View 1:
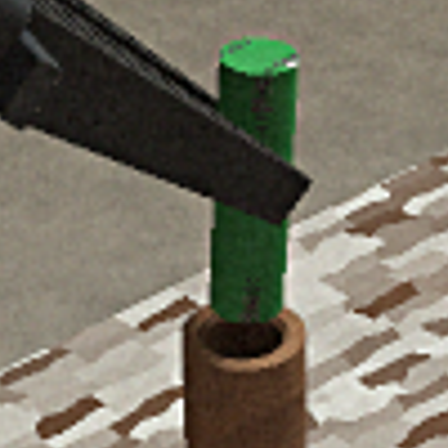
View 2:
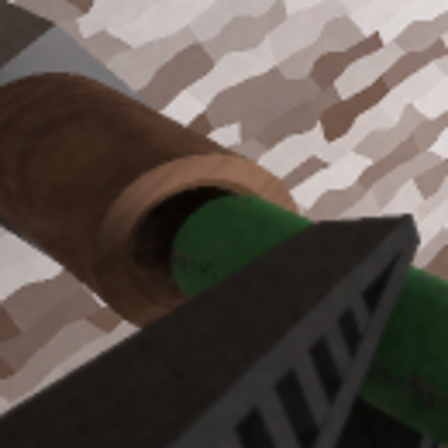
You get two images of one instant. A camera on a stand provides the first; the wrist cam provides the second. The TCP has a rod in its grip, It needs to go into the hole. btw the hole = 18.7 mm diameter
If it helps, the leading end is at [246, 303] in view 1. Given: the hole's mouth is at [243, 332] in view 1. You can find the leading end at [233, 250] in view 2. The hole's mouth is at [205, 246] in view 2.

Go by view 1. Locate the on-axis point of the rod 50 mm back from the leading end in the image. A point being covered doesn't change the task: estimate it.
[256, 114]
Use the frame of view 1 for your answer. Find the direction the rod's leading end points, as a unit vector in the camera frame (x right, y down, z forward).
[-0.01, 0.84, 0.54]
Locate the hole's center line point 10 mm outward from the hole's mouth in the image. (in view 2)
[234, 266]
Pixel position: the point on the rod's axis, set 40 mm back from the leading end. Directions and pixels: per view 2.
[394, 333]
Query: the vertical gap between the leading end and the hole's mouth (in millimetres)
7.4 mm
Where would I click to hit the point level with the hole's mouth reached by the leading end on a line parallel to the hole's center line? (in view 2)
[212, 236]
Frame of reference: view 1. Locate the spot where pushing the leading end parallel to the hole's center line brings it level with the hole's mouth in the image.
[246, 328]
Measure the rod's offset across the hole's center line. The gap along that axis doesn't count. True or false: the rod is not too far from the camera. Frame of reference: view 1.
False
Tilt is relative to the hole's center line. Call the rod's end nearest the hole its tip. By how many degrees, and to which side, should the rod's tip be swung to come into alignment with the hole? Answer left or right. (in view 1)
3 degrees, right
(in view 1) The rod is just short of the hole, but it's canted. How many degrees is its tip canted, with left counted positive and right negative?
+3°
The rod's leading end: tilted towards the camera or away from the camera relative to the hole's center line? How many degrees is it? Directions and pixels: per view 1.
Towards, 2°
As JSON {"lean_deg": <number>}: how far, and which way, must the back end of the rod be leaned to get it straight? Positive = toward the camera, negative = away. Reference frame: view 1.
{"lean_deg": 2}
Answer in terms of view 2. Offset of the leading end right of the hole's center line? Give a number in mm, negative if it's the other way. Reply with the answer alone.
1.3
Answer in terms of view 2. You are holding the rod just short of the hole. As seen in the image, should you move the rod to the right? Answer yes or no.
No
